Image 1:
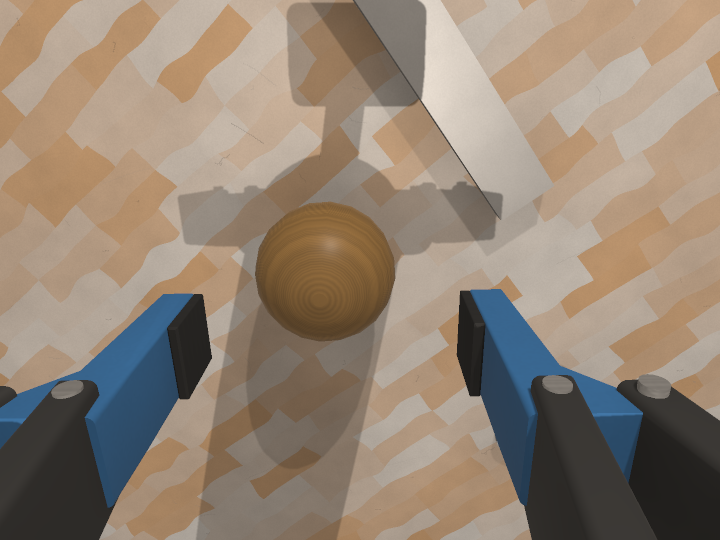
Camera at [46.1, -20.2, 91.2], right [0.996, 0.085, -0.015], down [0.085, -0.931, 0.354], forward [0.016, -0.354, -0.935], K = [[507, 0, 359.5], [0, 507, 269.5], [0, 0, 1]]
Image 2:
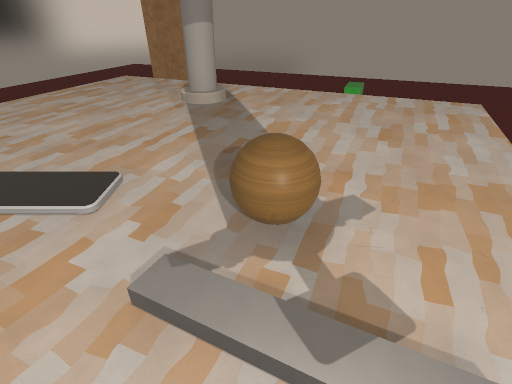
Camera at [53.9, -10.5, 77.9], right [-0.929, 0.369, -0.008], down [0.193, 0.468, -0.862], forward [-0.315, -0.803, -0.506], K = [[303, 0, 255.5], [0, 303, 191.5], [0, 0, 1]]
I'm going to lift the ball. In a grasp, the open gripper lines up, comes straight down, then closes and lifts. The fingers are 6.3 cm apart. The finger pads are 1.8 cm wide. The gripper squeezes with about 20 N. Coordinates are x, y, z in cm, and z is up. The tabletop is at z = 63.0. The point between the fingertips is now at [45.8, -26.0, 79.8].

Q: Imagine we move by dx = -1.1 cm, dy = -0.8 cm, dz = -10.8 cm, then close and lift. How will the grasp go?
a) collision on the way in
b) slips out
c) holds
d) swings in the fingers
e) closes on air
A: b

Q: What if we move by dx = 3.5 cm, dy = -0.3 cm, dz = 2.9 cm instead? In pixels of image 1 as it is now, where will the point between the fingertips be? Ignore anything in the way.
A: [496, 417]

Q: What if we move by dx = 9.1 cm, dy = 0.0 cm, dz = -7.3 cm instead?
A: [578, 259]

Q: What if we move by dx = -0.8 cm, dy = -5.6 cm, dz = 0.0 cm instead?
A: [292, 493]
